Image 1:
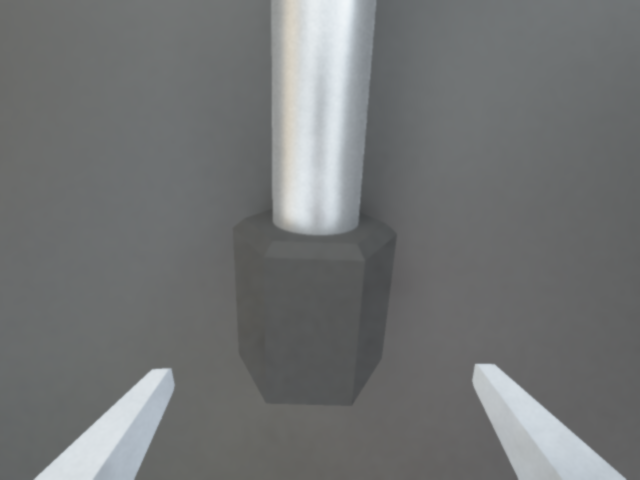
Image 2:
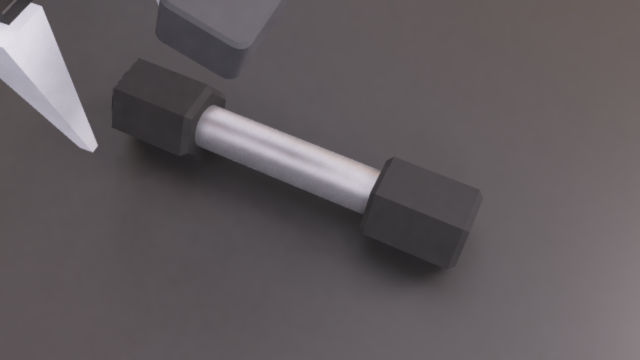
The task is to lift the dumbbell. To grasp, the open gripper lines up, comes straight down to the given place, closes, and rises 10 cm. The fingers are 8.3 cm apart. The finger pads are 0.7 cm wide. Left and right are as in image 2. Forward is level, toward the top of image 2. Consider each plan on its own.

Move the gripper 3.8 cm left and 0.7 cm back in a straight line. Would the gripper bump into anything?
No

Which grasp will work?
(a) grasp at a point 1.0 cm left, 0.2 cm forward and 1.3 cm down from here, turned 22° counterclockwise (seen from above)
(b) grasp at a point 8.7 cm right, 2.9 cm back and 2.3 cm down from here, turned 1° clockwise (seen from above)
(b)

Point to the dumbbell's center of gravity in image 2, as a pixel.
[288, 158]
